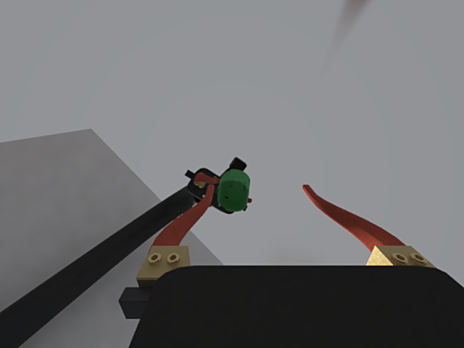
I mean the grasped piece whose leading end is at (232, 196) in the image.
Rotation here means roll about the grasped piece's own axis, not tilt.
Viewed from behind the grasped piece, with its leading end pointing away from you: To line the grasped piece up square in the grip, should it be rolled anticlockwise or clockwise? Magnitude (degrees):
anticlockwise, 30°
